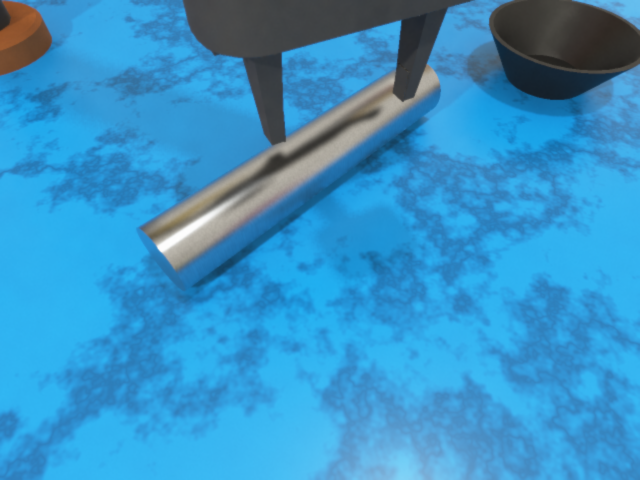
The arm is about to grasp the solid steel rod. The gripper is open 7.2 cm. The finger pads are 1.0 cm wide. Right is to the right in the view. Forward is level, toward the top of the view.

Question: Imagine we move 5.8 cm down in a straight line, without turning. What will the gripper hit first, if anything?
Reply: The solid steel rod
